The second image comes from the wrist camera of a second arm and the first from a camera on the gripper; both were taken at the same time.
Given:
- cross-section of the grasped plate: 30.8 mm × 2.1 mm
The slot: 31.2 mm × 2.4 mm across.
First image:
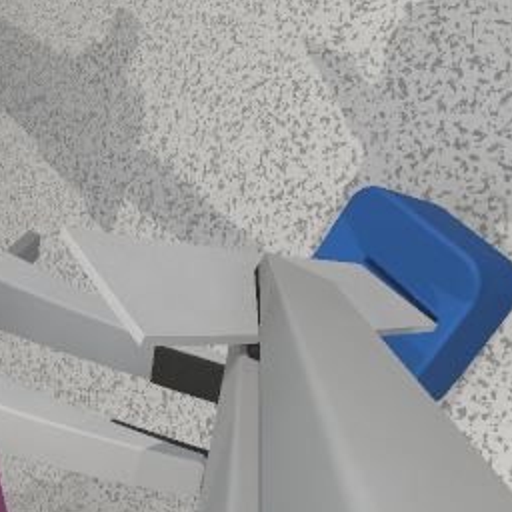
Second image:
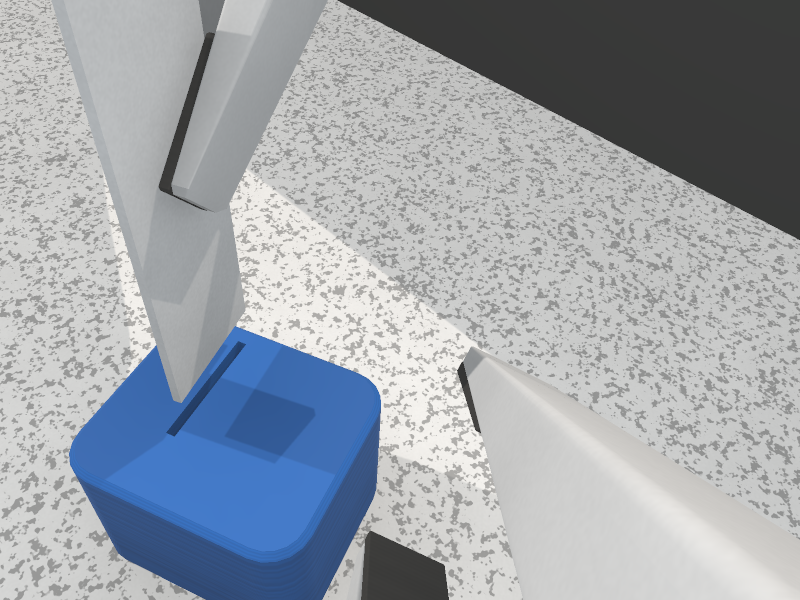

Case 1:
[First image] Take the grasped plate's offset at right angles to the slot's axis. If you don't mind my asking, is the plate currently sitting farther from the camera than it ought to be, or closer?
closer
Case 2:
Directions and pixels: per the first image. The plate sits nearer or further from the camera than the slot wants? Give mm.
Nearer, 3.2 mm.
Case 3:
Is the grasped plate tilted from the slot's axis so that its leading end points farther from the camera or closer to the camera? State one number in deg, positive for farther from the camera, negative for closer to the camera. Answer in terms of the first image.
-1
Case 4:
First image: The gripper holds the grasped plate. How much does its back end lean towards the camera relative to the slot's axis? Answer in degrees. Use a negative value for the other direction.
-1
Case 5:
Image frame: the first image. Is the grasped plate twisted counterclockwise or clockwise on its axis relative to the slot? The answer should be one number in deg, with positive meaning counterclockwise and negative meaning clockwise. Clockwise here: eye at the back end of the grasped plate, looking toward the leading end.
4
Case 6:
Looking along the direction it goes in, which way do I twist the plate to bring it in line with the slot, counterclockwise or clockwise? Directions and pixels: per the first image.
Twist it 4° clockwise.
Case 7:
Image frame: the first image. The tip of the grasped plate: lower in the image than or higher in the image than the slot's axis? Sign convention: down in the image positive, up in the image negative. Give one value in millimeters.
2.1
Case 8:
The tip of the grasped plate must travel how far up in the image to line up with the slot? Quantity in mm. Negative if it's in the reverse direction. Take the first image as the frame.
2.1
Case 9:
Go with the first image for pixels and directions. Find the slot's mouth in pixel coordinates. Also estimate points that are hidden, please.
(399, 289)
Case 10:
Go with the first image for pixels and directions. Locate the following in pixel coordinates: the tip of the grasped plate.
(395, 296)
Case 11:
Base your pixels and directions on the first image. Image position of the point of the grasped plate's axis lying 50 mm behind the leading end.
(284, 293)
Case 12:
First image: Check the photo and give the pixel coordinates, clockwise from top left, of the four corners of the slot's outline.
(367, 255), (439, 318), (434, 325), (363, 261)
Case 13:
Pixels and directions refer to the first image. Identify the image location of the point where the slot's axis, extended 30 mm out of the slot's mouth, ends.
(345, 286)
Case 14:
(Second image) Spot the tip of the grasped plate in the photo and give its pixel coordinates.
(211, 353)
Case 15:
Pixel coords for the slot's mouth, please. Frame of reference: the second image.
(208, 386)
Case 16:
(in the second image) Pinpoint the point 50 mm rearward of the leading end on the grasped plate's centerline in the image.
(175, 189)
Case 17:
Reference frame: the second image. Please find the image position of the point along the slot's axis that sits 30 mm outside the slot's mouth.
(188, 302)
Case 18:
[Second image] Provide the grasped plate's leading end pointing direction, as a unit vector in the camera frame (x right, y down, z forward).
[-0.05, 0.68, 0.73]
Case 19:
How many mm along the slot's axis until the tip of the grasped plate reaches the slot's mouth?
8.4 mm
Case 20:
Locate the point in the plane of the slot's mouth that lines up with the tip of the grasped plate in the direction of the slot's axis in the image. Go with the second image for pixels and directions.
(216, 374)
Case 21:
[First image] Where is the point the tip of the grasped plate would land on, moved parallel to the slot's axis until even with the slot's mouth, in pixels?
(409, 296)
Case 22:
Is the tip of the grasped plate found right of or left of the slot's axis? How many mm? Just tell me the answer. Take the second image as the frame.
Right, 2.5 mm
